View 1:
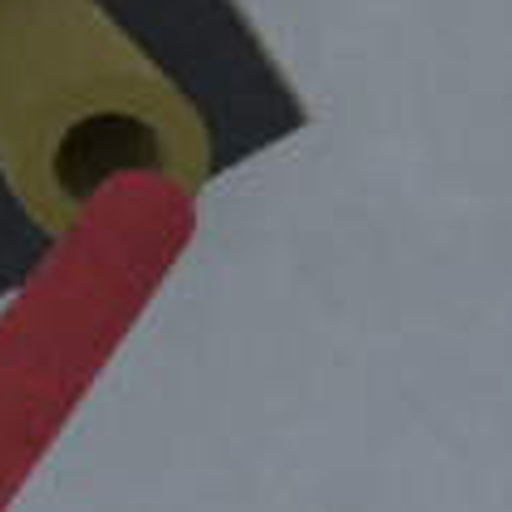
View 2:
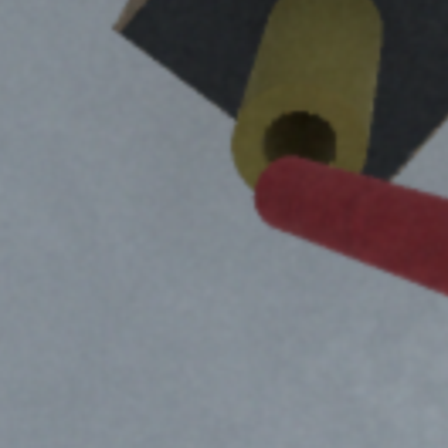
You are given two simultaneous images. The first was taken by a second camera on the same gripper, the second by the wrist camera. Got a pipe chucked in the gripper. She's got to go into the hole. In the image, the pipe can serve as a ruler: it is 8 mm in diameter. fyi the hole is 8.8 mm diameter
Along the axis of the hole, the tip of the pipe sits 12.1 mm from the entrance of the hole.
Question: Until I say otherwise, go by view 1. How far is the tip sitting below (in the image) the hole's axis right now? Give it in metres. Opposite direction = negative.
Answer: 0.000

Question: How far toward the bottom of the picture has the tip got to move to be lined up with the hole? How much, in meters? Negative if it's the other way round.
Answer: 0.000

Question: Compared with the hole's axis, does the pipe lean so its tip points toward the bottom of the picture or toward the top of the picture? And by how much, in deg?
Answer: up, 12°

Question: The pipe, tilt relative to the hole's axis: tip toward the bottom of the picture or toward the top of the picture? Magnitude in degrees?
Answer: up, 12°

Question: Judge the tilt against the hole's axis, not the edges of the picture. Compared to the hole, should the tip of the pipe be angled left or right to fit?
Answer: Left.

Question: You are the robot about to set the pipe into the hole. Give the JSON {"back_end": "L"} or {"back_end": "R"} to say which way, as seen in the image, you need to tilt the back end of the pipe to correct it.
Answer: {"back_end": "R"}
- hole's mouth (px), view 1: (109, 162)
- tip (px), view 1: (144, 213)
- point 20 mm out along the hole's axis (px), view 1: (171, 245)
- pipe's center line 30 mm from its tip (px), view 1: (1, 409)
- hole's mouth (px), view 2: (299, 145)
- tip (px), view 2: (287, 193)
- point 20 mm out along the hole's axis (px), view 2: (280, 231)
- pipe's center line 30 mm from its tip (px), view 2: (395, 228)
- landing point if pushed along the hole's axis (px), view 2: (299, 143)
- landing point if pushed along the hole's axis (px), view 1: (108, 165)
